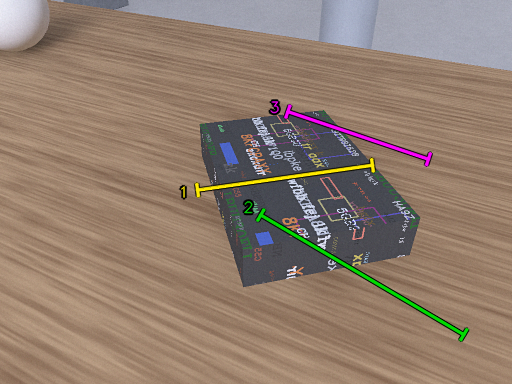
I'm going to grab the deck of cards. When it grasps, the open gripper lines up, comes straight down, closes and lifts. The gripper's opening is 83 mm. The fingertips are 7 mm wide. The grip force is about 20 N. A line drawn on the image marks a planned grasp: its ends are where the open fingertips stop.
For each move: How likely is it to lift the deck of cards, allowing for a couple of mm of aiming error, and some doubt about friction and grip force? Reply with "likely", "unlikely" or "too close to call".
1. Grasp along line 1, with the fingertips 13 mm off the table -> likely
